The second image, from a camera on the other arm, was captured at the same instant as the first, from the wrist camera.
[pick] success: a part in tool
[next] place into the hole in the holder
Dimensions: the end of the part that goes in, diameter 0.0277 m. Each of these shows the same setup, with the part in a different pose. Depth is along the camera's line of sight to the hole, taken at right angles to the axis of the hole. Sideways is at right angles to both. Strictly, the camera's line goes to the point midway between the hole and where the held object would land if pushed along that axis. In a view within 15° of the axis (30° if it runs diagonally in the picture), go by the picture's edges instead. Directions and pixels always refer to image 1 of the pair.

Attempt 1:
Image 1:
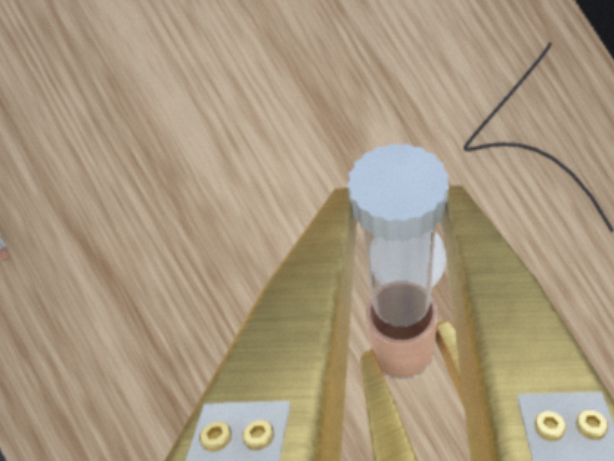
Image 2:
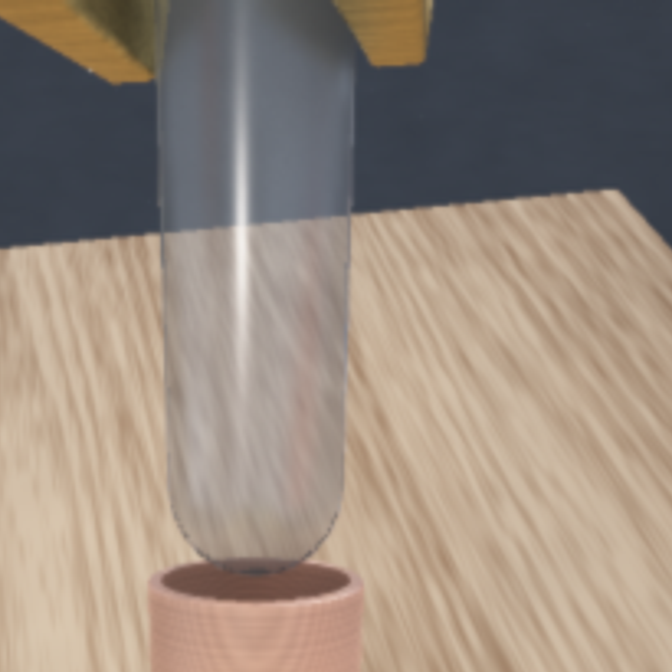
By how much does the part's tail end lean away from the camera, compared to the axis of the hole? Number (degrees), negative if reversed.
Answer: 0.0
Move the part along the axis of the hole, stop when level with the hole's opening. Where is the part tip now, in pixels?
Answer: (401, 311)

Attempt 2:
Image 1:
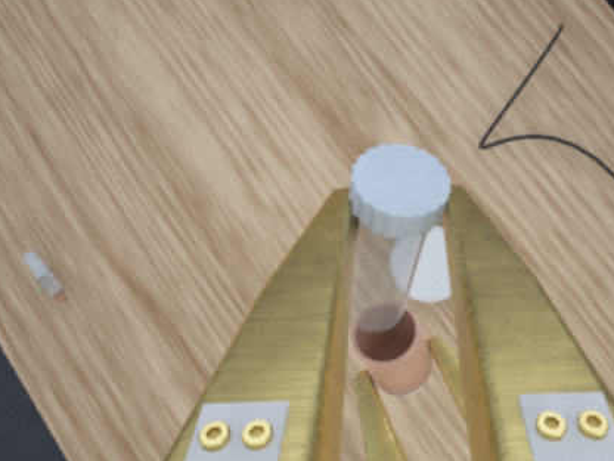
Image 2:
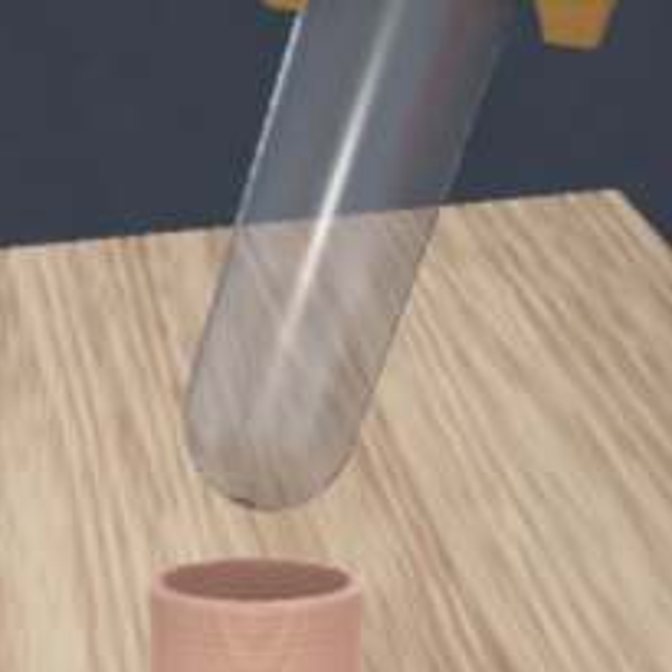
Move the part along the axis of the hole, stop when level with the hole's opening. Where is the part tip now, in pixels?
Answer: (377, 325)
